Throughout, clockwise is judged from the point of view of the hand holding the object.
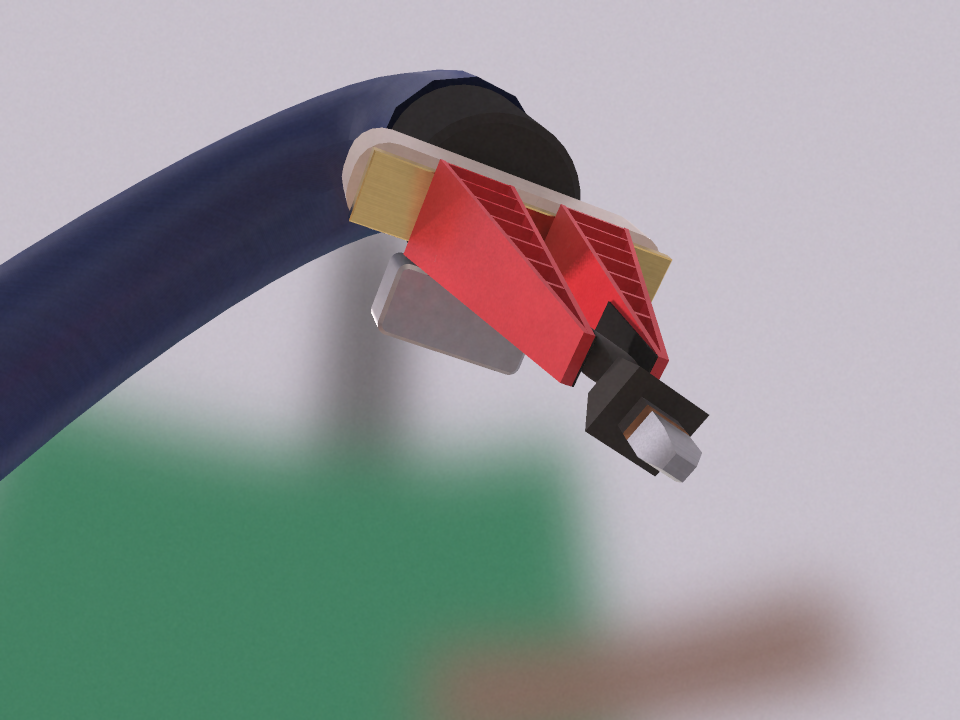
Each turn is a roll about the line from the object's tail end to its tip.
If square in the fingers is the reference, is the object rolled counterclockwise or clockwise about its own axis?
counterclockwise
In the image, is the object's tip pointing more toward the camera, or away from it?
toward
